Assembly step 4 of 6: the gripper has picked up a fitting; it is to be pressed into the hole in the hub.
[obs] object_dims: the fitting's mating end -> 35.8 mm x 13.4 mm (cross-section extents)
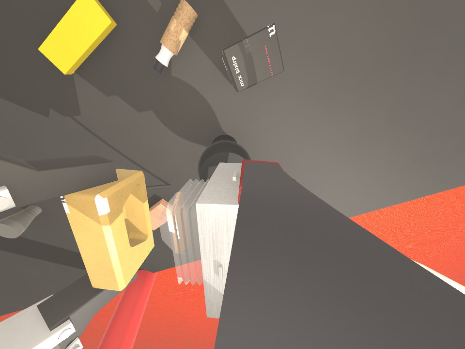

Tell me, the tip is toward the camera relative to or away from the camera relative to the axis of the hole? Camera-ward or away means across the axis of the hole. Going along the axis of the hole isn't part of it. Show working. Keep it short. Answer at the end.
Tip at [163, 226], hole at [136, 219]
Gap along the axis ≈ 17.1 mm
Pushed straight in, it lands at [132, 223]
Its miss has a component of 2.6 px toward the camera
Scale that way ≈ 1.08 px/mm
Offset = 2.6 / 1.08 = 2.4 mm
Answer: toward

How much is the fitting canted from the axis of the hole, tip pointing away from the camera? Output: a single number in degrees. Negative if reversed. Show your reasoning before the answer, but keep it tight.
If it were straight, the fitting would be seen about 67° from end-on
It's seen about 64° from end-on
Its rear end leans 67 - 64 = 3° toward the camera, so its tip points away from the camera
Answer: 3

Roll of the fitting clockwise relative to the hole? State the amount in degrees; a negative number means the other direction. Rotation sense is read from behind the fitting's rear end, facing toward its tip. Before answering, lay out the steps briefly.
Across its tip, its midline runs from [160, 211] to [166, 240]
Matched to the hole, that would run from [160, 211] to [166, 240]
So it's rolled about 0°
Answer: 0

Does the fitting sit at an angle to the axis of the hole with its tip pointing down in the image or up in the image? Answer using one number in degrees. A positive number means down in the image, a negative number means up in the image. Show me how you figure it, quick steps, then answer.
Tip at [163, 226]
30 mm back along its center line: [219, 229]
If it were straight, that would be at [219, 232]
The difference has a component of 3.0 px up in the image
At about 2.02 px/mm, that's 3.0 / 2.02 = 1.5 mm
Its rear end leans asin(1.5 / 30) = 3° that way, so its tip points down in the image
Answer: 3

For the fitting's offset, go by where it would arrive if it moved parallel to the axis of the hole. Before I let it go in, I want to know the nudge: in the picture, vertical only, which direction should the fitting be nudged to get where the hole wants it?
Up

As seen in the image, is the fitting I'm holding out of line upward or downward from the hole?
downward

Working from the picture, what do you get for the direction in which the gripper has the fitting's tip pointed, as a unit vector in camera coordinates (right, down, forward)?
[-1.00, -0.02, 0.08]

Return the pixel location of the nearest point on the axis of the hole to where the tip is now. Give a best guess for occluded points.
[166, 222]
